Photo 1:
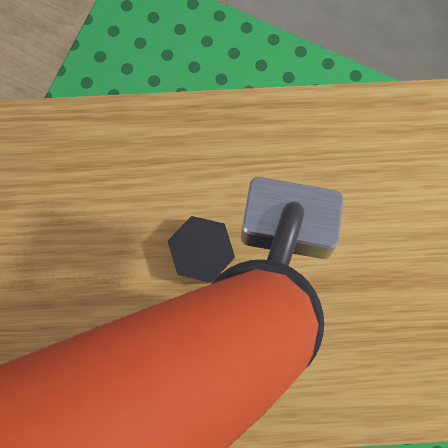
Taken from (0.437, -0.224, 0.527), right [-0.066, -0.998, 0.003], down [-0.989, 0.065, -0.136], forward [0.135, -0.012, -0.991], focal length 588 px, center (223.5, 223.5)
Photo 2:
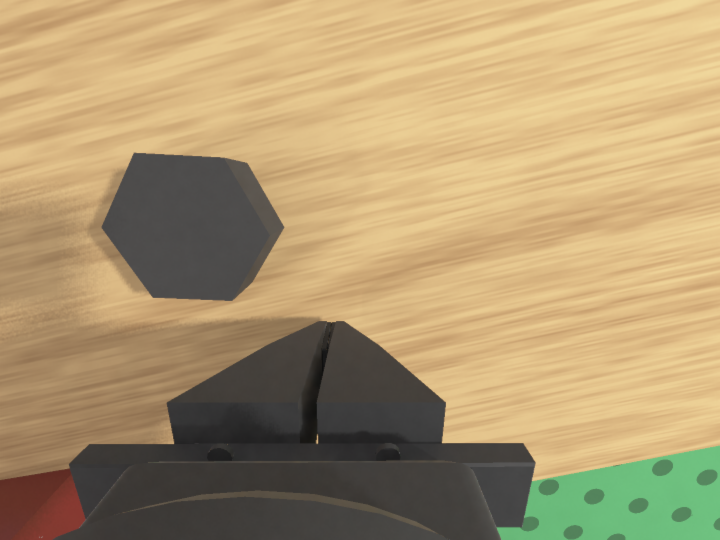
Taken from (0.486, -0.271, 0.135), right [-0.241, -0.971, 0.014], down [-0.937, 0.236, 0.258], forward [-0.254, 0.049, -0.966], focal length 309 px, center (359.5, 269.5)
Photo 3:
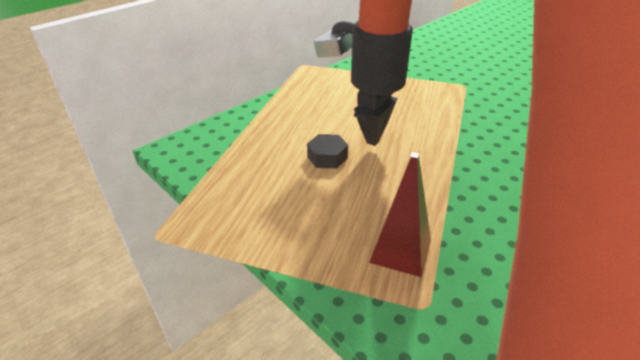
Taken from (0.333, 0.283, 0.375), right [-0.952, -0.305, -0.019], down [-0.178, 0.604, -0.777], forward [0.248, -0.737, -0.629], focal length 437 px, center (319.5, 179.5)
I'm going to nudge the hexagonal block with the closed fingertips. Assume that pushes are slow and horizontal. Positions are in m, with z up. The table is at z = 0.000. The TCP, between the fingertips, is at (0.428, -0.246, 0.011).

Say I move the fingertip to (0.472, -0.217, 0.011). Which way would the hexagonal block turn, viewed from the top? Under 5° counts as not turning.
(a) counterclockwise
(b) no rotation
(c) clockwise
b

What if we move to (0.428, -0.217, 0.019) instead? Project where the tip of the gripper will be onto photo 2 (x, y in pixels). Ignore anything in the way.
(264, 358)

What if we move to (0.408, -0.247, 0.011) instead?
(346, 373)

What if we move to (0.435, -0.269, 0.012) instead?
(378, 310)
